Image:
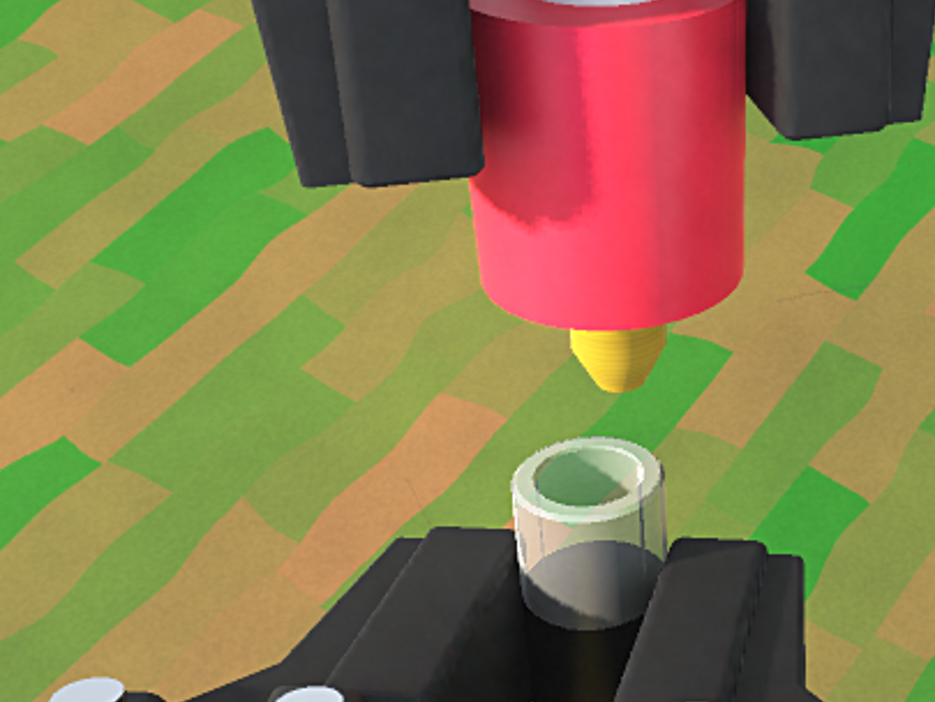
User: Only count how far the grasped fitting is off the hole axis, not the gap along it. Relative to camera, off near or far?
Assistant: Far

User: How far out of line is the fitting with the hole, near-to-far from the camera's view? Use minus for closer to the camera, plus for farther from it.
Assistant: +2 mm

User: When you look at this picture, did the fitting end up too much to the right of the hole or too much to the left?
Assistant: right

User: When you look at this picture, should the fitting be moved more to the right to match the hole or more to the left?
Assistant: left
